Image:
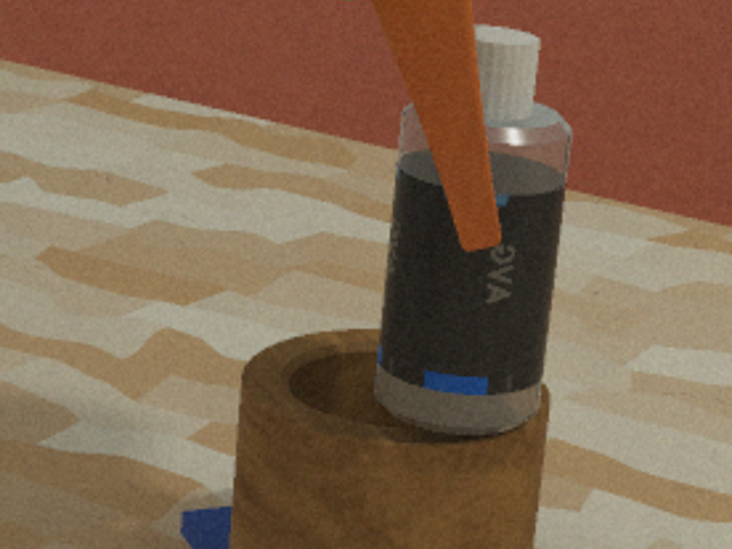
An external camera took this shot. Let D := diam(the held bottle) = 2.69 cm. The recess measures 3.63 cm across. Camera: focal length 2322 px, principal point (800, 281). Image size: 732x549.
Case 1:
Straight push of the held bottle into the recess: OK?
No. Shift the held bottle 9.9 mm left and 14.2 mm to the far side. Then slide it straight in.
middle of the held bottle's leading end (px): (455, 408)
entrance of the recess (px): (398, 383)
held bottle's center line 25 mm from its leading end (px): (471, 264)
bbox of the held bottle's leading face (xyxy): [385, 384, 525, 434]
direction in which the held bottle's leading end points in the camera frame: [-0.15, 0.95, 0.28]
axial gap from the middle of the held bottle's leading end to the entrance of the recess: 2.0 mm
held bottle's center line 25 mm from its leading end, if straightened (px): (470, 265)
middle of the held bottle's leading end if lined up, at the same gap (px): (399, 371)
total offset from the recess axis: 17.3 mm
